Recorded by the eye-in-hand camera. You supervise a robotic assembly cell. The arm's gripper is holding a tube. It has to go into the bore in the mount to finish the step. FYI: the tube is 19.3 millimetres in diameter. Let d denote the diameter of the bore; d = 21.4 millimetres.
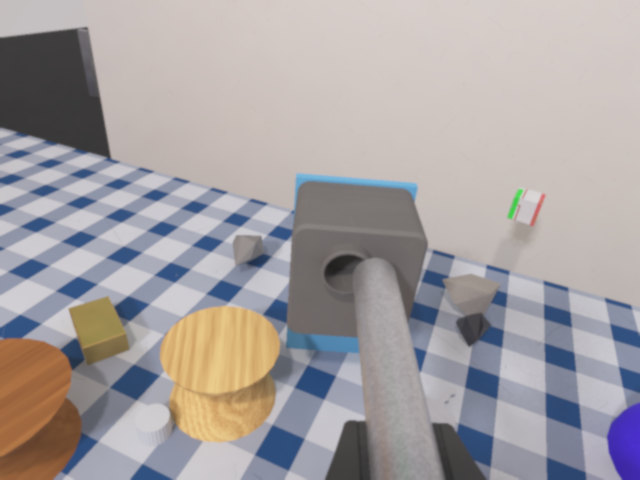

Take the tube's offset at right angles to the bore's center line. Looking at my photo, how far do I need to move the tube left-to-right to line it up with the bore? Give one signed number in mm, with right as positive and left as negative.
-11.9 mm
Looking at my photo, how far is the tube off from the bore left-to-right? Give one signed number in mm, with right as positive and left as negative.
+11.9 mm
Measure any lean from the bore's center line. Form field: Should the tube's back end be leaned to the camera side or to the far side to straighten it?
The back end should be leaned 4° to the far side.
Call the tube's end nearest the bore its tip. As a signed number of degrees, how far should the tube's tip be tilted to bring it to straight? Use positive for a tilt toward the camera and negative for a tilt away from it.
+4°
